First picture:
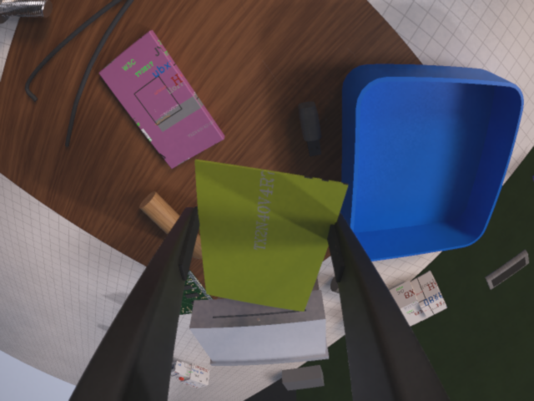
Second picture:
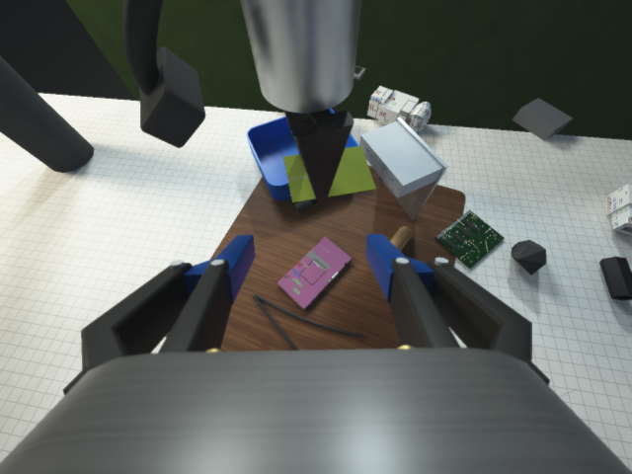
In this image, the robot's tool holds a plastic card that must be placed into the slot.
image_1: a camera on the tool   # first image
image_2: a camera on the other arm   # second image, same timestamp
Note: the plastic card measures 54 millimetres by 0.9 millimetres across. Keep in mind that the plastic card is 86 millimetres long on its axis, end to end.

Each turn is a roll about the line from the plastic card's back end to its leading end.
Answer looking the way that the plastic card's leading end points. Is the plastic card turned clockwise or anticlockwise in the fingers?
Clockwise
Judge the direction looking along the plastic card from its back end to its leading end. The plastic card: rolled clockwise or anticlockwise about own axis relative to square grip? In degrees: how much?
Clockwise, 9°
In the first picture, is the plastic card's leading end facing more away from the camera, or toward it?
Away
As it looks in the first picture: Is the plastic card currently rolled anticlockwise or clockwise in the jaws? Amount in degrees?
Clockwise, 9°
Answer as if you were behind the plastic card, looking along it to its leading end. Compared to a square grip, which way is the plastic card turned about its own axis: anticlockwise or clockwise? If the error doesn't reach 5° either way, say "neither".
Clockwise
